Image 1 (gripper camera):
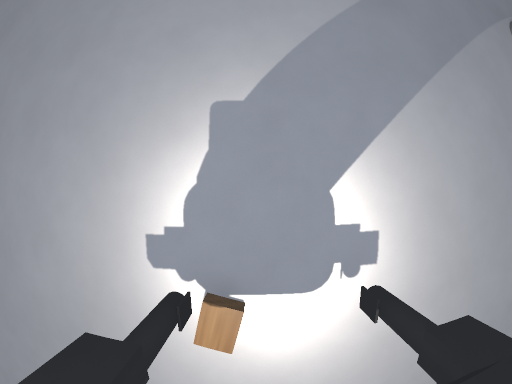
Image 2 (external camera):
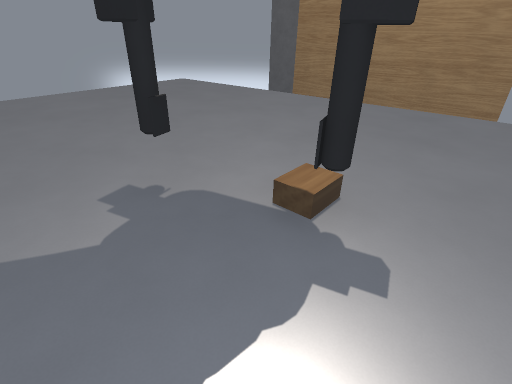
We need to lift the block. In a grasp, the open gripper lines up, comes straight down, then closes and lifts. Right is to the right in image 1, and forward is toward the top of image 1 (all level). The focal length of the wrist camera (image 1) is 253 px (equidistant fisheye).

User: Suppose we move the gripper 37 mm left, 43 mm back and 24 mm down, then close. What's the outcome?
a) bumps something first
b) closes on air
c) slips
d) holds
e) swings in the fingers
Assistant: d
